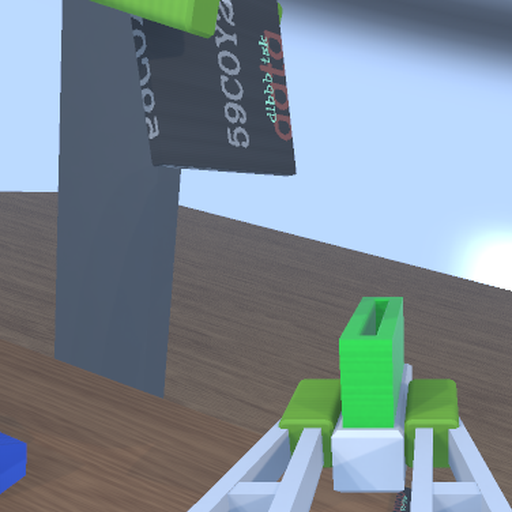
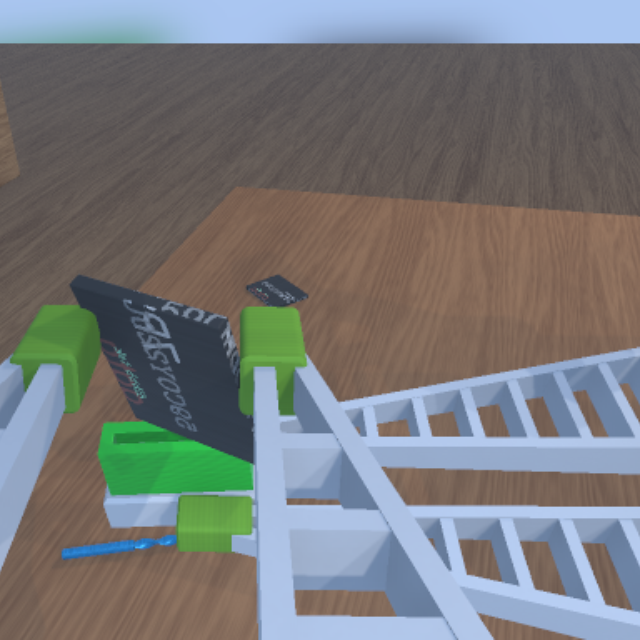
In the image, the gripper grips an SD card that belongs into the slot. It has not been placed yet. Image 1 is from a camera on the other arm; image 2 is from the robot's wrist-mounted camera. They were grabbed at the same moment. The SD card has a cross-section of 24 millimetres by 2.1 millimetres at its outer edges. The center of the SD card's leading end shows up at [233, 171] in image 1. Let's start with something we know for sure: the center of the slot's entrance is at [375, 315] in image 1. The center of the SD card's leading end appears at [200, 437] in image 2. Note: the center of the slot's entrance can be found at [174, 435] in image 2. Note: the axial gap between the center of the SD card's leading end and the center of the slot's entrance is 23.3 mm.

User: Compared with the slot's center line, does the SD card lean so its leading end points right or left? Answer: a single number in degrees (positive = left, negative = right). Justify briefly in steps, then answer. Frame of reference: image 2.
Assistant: Leading end at [200, 437]
30 mm back along its center line: [147, 309]
If it were straight, that would be at [174, 294]
The difference has a component of 29.5 px left
At about 7.69 px/mm, that's 29.5 / 7.69 = 3.8 mm
Its back end leans asin(3.8 / 30) = 7° that way, so its leading end points right
Answer: -7
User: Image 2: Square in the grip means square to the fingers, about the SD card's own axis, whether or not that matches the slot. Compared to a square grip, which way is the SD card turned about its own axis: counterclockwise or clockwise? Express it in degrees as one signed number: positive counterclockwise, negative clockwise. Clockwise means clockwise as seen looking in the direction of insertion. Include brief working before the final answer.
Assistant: Across its leading end, its midline runs from [197, 442] to [203, 431]
Square in the fingers, that would run from [200, 443] to [200, 431]
So it's rolled about 28° clockwise
Answer: -28
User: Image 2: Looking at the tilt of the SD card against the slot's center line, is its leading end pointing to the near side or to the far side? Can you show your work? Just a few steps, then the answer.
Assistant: Leading end at [200, 437]
30 mm back along its center line: [147, 309]
If it were straight, that would be at [174, 294]
The difference has a component of 7.8 px to the near side
At about 5.0 px/mm, that's 7.8 / 5.0 = 1.6 mm
Its back end leans asin(1.6 / 30) = 3° that way, so its leading end points to the far side
Answer: far side
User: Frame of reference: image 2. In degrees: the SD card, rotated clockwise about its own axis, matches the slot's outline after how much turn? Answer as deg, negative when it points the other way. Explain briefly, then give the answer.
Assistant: Across its leading end, its midline runs from [197, 442] to [203, 431]
Matched to the slot, that would run from [200, 443] to [200, 431]
So it's rolled about 29° clockwise
Answer: -29
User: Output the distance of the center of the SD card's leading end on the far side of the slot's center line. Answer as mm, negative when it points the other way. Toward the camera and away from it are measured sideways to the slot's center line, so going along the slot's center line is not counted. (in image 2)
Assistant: -20.3
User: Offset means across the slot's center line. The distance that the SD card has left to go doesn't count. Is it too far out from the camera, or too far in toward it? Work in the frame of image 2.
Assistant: Too far in toward the camera, 20.3 mm.
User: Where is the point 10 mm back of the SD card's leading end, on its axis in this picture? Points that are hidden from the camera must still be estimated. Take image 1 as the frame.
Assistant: [223, 98]
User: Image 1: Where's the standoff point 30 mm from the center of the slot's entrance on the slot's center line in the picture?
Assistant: [370, 126]
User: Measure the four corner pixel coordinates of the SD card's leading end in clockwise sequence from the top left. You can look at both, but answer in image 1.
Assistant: [152, 166], [163, 164], [296, 174], [286, 176]
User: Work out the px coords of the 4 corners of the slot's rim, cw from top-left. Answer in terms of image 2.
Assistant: [114, 432], [235, 427], [235, 437], [112, 443]
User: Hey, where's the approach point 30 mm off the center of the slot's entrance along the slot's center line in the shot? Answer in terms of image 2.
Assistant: [150, 325]
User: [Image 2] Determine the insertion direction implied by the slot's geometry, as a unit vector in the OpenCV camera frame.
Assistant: [0.09, 0.79, 0.60]
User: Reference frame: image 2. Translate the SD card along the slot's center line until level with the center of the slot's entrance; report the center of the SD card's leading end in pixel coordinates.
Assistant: [215, 520]
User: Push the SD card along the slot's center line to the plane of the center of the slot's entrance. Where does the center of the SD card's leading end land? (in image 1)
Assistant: [246, 329]
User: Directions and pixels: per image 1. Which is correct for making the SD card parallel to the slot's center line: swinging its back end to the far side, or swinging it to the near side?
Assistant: near side
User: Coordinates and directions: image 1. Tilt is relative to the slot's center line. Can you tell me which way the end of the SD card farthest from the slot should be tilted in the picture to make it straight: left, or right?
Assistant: Right
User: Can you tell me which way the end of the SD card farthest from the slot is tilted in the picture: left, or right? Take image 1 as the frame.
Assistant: Left
